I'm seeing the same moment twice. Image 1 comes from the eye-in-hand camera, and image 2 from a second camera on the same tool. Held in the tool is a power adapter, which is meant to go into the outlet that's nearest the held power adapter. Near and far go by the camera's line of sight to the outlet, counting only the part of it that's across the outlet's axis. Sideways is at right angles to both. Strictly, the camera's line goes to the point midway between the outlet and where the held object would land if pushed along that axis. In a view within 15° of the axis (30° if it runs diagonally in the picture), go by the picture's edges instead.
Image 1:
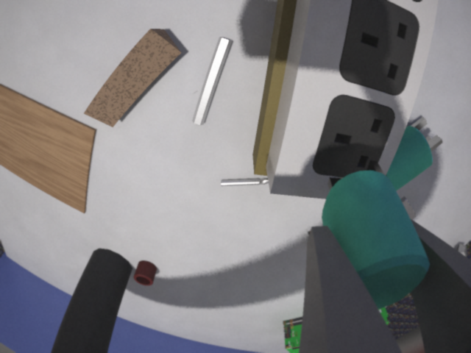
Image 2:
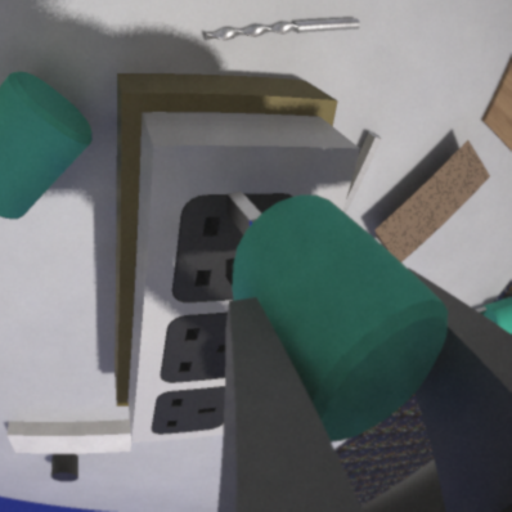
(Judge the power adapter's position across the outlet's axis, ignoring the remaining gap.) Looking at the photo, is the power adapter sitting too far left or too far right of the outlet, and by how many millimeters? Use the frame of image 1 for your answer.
Too far left, 15.4 mm
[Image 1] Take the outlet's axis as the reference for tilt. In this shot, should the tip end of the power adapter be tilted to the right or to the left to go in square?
It should be tilted to the left.
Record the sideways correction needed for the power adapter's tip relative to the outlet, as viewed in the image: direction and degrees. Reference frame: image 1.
Left, 7°
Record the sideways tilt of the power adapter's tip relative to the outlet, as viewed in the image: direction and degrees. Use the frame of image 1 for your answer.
Right, 7°
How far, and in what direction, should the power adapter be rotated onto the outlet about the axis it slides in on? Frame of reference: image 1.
7 degrees clockwise
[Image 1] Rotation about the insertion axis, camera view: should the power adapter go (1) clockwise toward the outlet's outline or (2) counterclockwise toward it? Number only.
1
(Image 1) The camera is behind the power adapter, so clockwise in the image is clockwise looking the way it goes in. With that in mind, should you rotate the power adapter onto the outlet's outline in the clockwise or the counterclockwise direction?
Rotate it in the clockwise direction.
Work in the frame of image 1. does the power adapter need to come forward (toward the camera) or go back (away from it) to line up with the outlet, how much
forward, 8.9 mm
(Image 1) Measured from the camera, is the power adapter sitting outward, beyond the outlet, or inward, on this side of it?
Outward
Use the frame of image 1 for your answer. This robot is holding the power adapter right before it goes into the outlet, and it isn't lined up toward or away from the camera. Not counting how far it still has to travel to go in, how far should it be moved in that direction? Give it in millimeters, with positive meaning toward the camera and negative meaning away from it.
+8.9 mm
